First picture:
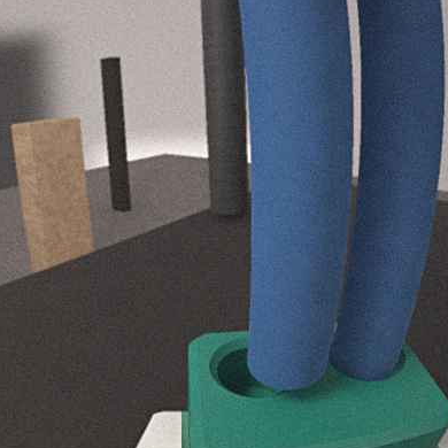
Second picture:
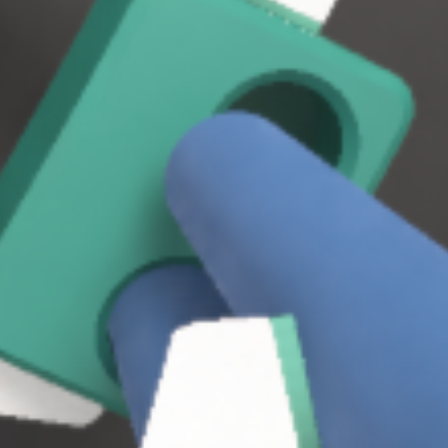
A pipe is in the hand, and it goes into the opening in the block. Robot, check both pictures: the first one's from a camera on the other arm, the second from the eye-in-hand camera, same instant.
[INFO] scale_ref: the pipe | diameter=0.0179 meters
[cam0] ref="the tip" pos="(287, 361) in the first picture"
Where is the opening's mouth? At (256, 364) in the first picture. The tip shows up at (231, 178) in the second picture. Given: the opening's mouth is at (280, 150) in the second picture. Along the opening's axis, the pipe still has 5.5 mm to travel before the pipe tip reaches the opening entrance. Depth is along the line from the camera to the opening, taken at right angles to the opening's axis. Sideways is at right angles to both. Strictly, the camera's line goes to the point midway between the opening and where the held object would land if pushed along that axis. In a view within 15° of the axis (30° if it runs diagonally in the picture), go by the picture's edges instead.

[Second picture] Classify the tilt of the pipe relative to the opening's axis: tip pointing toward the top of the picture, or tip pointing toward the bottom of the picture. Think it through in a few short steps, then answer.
Tip at (231, 178)
50 mm back along its center line: (320, 275)
If it were straight, that would be at (320, 295)
The difference has a component of 20.0 px toward the top of the picture
At about 9.58 px/mm, that's 20.0 / 9.58 = 2.1 mm
Its back end leans asin(2.1 / 50) = 2° that way, so its tip points toward the bottom of the picture
Answer: Down
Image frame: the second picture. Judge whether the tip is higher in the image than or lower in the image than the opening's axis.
Lower
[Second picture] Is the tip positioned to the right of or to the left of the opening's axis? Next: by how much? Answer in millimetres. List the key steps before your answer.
Tip at (231, 178), opening at (280, 150)
Gap along the axis ≈ 5.5 mm
Pushed straight in, it lands at (224, 169)
Its miss has a component of 56.2 px left
Scale that way ≈ 7.22 px/mm
Offset = 56.2 / 7.22 = 7.8 mm
Answer: Left, 7.8 mm
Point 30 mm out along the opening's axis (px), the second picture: (335, 204)
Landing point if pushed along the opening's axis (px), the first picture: (284, 379)
